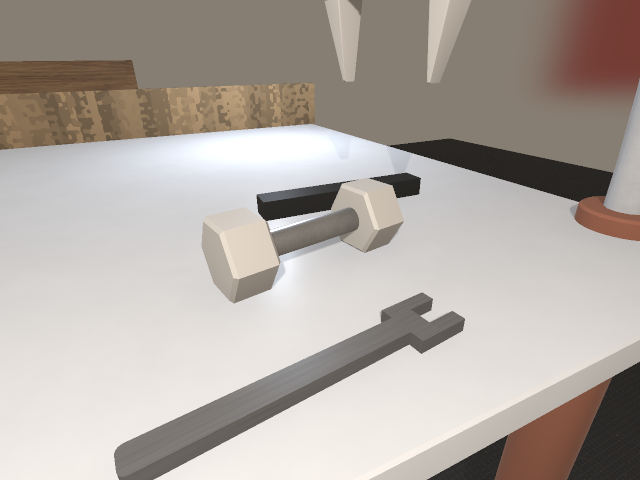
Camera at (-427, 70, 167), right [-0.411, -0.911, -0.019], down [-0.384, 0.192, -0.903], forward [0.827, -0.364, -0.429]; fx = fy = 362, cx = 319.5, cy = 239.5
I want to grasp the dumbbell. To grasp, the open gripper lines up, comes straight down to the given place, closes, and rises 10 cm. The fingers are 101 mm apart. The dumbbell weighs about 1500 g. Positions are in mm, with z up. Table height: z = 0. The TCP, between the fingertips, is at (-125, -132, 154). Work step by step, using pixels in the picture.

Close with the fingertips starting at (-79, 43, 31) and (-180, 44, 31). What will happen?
Open fingertips: (201, 223) and (218, 270)
Their height above the table: 31 mm
Way in: a finger hits the dumbbell at (221, 231).
Answer: A finger hits the dumbbell on the way in.
